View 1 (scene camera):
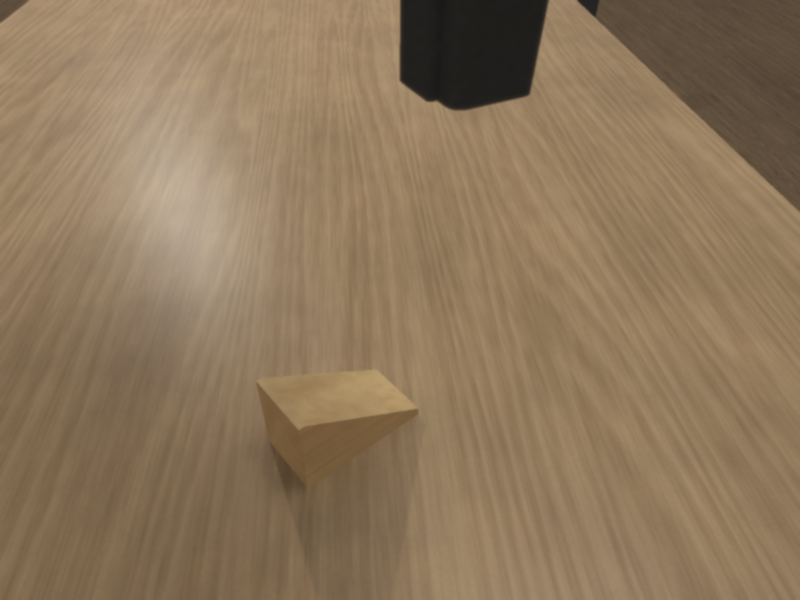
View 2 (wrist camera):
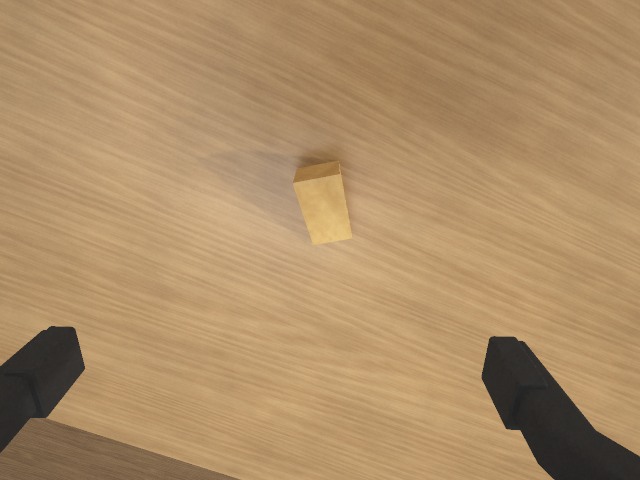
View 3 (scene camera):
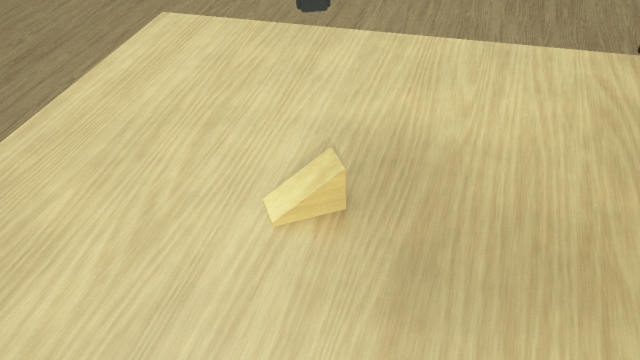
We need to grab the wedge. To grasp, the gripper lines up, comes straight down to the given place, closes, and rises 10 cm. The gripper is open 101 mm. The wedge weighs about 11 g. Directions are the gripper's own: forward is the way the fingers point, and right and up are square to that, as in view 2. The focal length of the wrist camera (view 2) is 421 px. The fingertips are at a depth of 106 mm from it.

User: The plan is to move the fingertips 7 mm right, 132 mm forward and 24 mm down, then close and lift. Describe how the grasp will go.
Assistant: A finger catches its edge, and pushes it aside.

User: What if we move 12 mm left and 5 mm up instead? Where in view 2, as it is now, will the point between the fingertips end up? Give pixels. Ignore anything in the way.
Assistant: (232, 336)

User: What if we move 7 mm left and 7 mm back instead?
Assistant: (250, 371)
